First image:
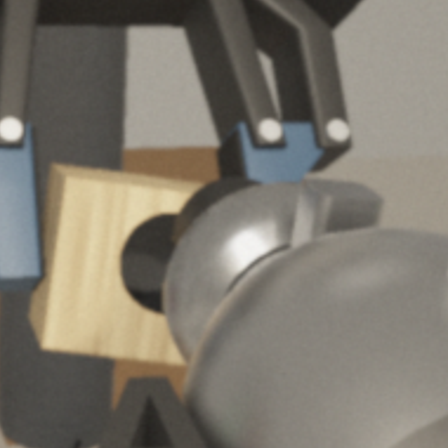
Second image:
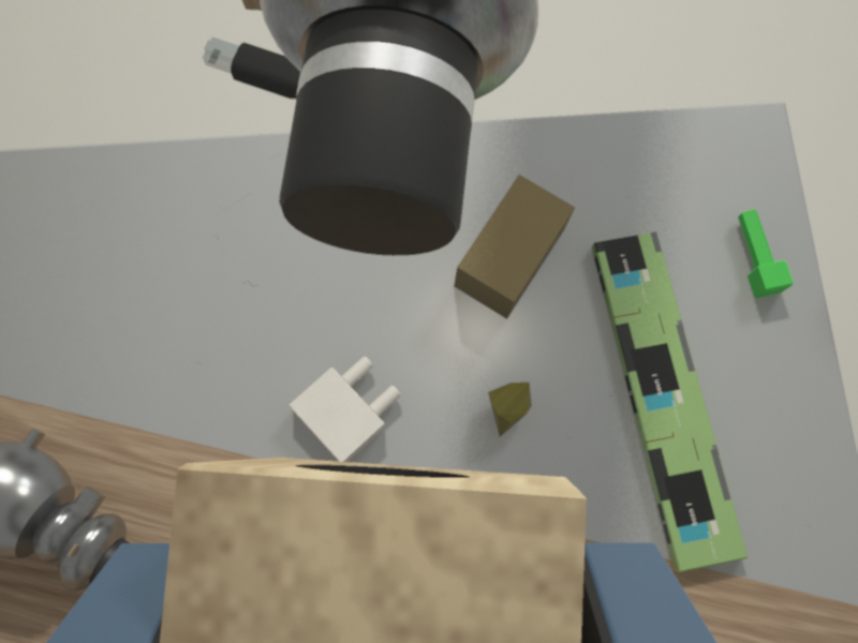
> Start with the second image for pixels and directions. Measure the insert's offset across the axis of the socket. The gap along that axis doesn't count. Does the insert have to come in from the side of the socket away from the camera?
No
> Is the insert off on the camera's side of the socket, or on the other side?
the camera's side
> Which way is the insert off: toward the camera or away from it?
Toward the camera, 10.6 mm.
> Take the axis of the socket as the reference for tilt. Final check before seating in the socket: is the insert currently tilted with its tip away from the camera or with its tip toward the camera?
It is tilted with its tip 8.4° toward the camera.
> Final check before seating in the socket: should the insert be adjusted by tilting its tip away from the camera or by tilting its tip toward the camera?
It should be adjusted by tilting its tip 8.4° away from the camera.
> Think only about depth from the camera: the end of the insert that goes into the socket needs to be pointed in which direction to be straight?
Away from the camera
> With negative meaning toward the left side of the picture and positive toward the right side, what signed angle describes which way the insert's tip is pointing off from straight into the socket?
-3.3°
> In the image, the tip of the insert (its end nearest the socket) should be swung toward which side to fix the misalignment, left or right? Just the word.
right
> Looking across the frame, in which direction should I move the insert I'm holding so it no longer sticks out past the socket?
To the right.
